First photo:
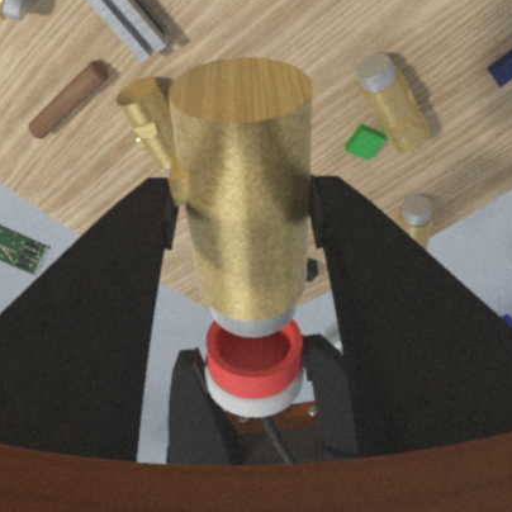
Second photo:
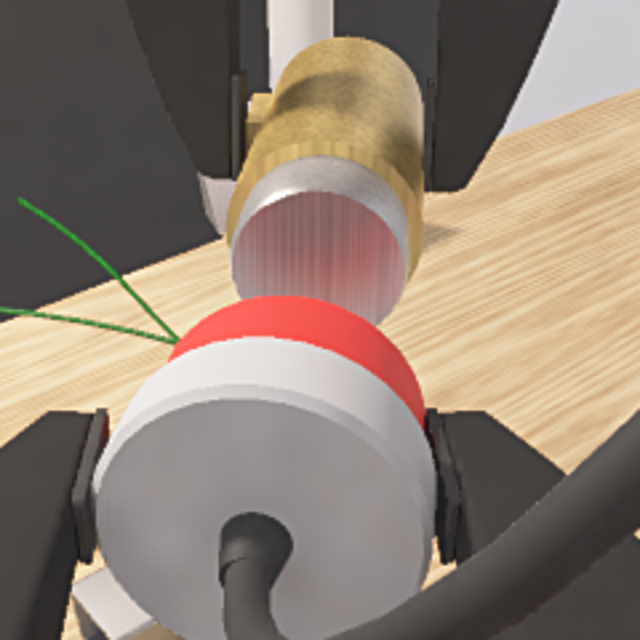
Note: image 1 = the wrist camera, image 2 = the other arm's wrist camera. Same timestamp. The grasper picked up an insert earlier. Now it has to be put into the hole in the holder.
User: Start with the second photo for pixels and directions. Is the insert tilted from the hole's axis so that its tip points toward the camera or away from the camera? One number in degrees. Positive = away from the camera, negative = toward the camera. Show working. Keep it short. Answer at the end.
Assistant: Tip at (317, 270)
50 mm back along its center line: (341, 142)
If it were straight, that would be at (349, 162)
The difference has a component of 16.8 px toward the camera
At about 5.27 px/mm, that's 16.8 / 5.27 = 3.2 mm
Its back end leans asin(3.2 / 50) = 4° that way, so its tip points away from the camera
Answer: 4
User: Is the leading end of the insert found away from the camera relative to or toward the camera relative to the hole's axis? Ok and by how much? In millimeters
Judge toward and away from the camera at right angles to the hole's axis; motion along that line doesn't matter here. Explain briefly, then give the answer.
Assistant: The second photo: tip at (317, 270), hole at (290, 418)
The first photo: tip at (253, 304), hole at (254, 338)
Let g be the gap along the axis, d the offset away from the second photo's camera, and s the offset to the right in the second photo
s ≈ -1.8 mm
In the second photo it looks 20.6 mm out along the axis: 0.53 g - 0.85 d - 0.01 s = 20.6
In the first photo it looks 10.2 mm out along the axis: 0.63 g + 0.76 d + 0.19 s = 10.2
Solving: g = 26.2 mm, d = -7.9 mm
Answer: Toward, 7.9 mm
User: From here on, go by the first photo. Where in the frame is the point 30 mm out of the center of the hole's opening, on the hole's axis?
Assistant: (252, 275)
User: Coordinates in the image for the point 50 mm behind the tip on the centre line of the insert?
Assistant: (244, 163)
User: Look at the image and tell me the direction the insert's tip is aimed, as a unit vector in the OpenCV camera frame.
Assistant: [0.03, 0.85, 0.53]
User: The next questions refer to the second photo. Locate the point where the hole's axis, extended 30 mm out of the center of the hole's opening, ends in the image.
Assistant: (319, 310)
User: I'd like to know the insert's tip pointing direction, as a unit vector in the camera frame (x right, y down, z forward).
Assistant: [-0.13, 0.50, -0.86]
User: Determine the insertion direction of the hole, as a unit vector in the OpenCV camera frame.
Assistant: [-0.16, 0.43, -0.89]
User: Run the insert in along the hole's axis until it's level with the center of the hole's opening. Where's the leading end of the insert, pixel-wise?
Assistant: (291, 359)
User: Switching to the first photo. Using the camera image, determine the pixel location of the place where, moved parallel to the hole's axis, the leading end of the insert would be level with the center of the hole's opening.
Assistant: (254, 357)
